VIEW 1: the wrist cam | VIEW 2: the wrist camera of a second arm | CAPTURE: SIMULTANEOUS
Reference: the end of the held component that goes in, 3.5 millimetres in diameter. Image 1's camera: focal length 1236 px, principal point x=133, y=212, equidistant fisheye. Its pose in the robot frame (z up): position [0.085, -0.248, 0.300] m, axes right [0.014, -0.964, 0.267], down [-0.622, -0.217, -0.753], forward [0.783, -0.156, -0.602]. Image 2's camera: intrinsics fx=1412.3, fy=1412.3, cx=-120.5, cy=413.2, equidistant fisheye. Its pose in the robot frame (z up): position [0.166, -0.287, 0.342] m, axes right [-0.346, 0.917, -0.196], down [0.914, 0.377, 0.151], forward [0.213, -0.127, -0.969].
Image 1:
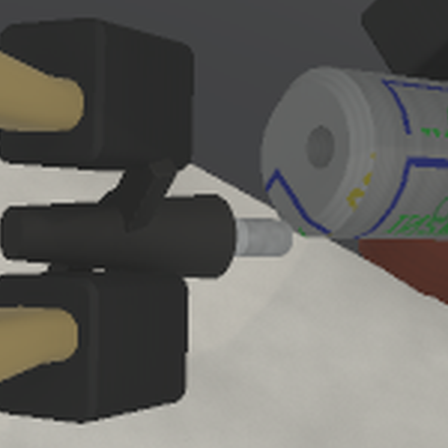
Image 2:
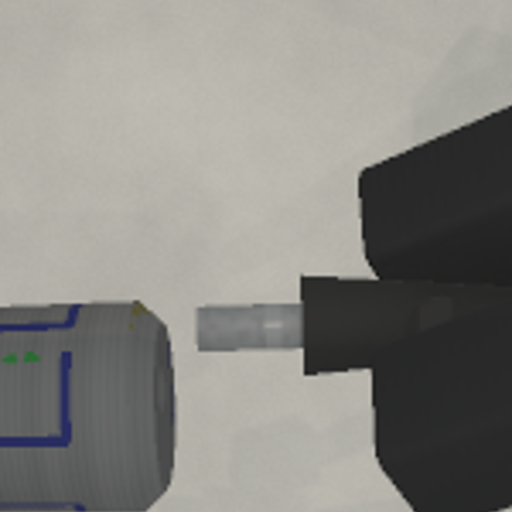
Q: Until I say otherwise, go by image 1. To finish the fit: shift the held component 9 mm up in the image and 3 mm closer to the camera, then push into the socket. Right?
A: Yes. It's already straight, so go ahead.
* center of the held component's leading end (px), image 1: x=281, y=237
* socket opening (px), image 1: x=320, y=147
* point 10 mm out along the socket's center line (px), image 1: x=234, y=141
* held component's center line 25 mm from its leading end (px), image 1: x=45, y=233
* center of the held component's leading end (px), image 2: x=198, y=329
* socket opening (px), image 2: x=161, y=387
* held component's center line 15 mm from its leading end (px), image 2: x=390, y=323
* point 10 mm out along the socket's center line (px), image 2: x=299, y=383
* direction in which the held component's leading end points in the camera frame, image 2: [-0.95, 0.02, 0.31]
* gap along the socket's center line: 2 mm
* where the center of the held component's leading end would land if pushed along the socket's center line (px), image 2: x=171, y=330
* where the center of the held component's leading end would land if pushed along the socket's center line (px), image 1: x=298, y=238
